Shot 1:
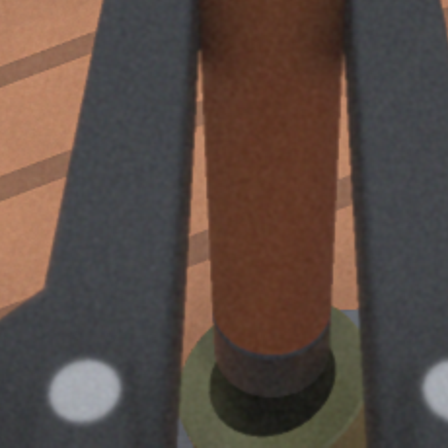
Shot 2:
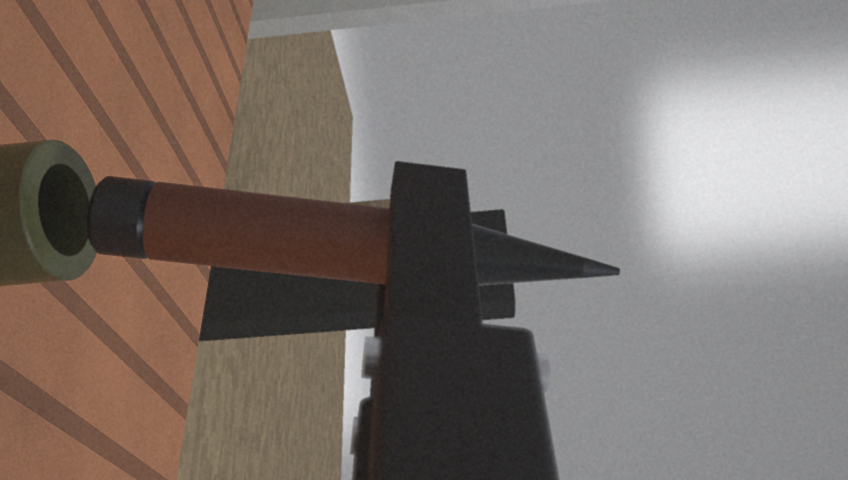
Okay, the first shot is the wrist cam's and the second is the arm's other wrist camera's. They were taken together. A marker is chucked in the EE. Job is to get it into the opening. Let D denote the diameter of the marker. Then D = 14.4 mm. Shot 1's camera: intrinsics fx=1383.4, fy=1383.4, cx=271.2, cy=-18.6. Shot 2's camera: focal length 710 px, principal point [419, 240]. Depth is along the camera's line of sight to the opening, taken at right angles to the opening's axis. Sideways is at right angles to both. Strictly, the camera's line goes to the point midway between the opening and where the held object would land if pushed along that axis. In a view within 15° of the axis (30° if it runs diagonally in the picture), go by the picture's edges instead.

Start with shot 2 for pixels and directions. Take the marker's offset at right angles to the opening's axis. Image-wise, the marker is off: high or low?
Low
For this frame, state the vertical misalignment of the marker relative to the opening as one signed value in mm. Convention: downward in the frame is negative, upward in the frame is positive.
-1 mm
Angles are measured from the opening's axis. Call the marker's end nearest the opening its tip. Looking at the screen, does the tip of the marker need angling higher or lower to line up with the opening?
Lower
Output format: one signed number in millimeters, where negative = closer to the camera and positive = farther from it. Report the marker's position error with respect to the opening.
1
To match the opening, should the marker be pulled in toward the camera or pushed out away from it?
Pulled in
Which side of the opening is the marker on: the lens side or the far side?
the far side
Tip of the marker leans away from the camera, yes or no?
No
